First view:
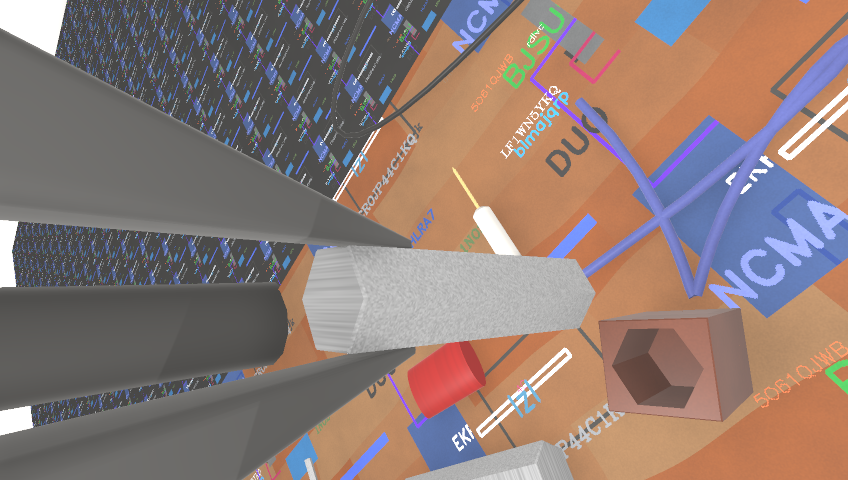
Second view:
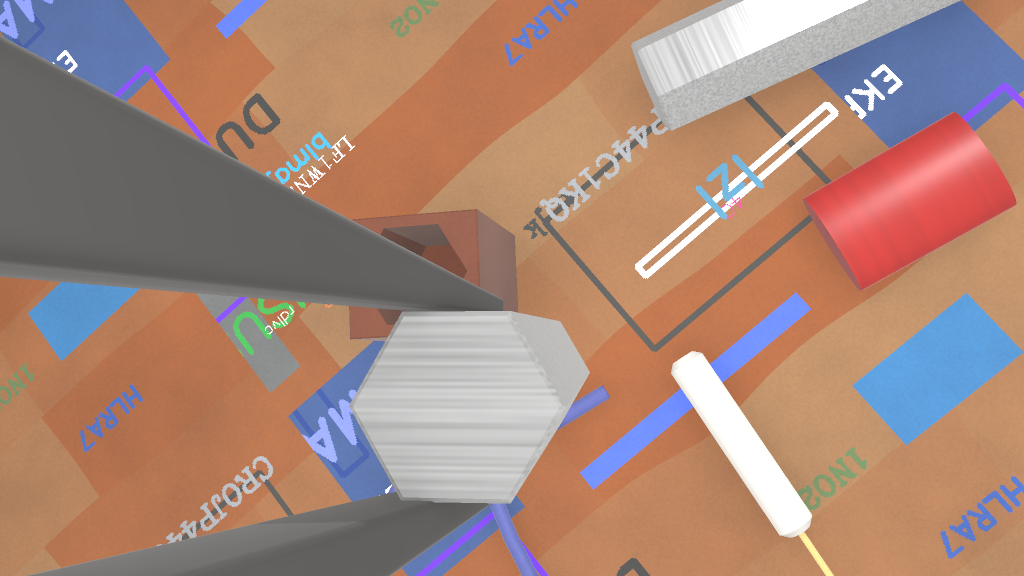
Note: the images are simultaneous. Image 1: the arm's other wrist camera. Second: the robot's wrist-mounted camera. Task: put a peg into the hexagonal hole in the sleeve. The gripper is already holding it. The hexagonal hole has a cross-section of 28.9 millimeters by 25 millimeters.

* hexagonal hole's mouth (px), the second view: (412, 274)
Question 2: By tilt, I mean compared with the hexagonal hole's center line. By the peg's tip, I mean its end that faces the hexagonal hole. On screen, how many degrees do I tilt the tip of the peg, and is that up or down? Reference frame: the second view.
1.7°, down
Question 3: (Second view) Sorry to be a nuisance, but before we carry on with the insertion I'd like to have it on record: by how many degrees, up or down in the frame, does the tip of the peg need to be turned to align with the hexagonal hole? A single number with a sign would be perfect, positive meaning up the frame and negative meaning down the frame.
-1.7°
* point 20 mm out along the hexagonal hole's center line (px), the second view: (385, 266)
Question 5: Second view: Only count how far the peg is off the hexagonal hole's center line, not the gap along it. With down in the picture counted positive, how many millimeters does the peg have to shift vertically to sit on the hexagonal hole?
-24.7 mm
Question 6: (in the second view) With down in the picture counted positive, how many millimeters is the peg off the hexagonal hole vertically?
24.7 mm
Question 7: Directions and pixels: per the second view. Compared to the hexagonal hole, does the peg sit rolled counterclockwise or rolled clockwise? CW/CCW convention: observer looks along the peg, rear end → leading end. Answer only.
clockwise
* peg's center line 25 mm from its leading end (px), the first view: (520, 294)
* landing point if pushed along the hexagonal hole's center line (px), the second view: (532, 372)
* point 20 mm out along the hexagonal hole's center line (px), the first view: (632, 377)
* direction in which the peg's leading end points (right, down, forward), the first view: [0.74, 0.06, 0.67]
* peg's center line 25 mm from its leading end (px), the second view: (519, 377)
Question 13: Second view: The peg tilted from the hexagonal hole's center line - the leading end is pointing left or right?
left
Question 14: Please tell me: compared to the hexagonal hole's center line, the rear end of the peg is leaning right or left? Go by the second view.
right
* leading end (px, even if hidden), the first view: (561, 293)
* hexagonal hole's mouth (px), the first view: (655, 367)
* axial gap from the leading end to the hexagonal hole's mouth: 1.3 mm
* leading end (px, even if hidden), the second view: (531, 372)
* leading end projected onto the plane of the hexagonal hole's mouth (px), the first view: (562, 293)
